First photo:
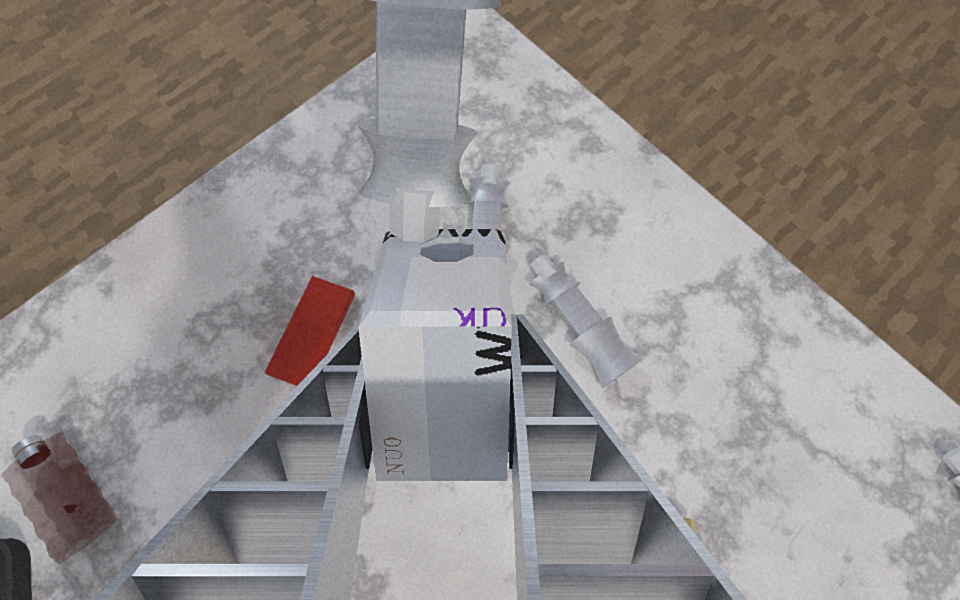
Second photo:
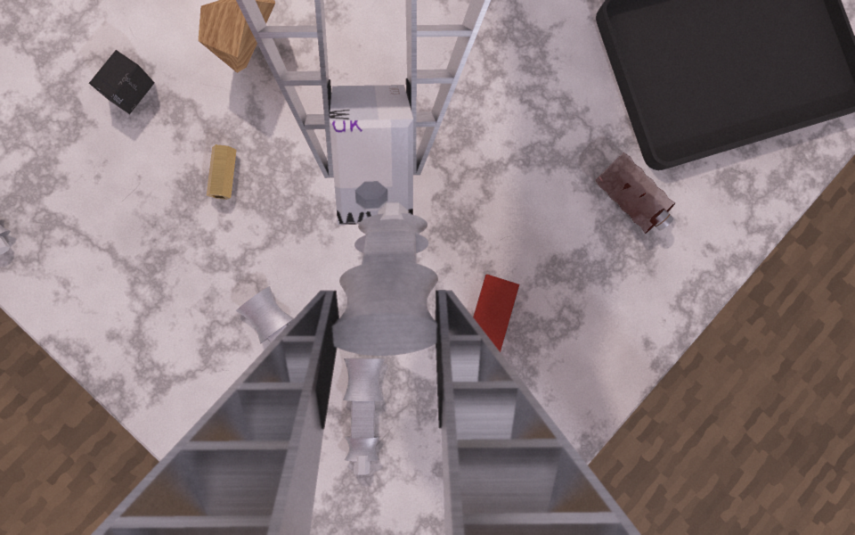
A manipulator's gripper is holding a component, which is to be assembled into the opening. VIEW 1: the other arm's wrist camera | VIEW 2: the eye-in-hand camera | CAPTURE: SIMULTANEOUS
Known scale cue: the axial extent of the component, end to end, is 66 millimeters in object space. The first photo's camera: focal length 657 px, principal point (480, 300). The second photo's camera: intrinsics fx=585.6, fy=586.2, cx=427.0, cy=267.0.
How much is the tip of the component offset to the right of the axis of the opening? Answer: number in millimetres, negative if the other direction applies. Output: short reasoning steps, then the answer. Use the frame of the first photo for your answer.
Tip at (414, 229), opening at (447, 249)
Gap along the axis ≈ 0.8 mm
Pushed straight in, it lands at (414, 233)
Its miss has a component of 31.6 px to the left
Scale that way ≈ 5.28 px/mm
Offset = 31.6 / 5.28 = 6.0 mm
Answer: -6.0

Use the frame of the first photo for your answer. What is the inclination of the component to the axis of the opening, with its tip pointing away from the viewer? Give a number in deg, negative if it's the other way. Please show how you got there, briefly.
Tip at (414, 229)
30 mm back along its center line: (419, 75)
If it were straight, that would be at (405, 69)
The difference has a component of 4.7 px toward the viewer
At about 1.3 px/mm, that's 4.7 / 1.3 = 3.6 mm
Its back end leans asin(3.6 / 30) = 7° that way, so its tip points away from the viewer
Answer: 7

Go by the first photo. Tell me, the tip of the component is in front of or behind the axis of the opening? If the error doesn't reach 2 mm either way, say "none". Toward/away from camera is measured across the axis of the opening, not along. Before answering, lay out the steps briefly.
The first photo: tip at (414, 229), opening at (447, 249)
The second photo: tip at (393, 216), opening at (371, 196)
Let g be the gap along the axis, d the offset away from the first photo's camera, and s the offset to the right in the first photo
s ≈ -6.0 mm
In the first photo it looks 4.0 mm out along the axis: 0.89 g + 0.45 d + 0.01 s = 4.0
In the second photo it looks 6.7 mm out along the axis: 0.45 g + 0.89 d + 0.05 s = 6.7
Solving: g = 0.8 mm, d = 7.5 mm
Answer: behind

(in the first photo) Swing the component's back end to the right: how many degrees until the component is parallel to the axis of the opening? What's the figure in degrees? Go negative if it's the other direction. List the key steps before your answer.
Tip at (414, 229)
30 mm back along its center line: (419, 75)
If it were straight, that would be at (405, 69)
The difference has a component of 14.3 px to the right
At about 5.97 px/mm, that's 14.3 / 5.97 = 2.4 mm
Its back end leans asin(2.4 / 30) = 5° that way, so its tip points to the left
Answer: -5
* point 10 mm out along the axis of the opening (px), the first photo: (445, 199)
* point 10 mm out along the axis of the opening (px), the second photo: (372, 211)
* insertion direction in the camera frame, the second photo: [-0.11, -0.55, 0.83]
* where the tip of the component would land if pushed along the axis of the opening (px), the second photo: (393, 215)

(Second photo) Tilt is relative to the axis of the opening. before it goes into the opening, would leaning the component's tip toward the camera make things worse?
no

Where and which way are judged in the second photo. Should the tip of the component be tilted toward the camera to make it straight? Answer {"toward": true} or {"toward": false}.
{"toward": true}
